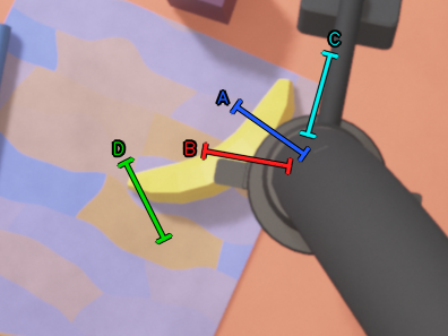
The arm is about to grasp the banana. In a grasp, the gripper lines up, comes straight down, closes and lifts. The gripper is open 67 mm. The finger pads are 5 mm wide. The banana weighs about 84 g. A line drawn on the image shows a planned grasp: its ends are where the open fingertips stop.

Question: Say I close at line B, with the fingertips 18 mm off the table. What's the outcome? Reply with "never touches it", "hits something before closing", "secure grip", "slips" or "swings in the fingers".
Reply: slips
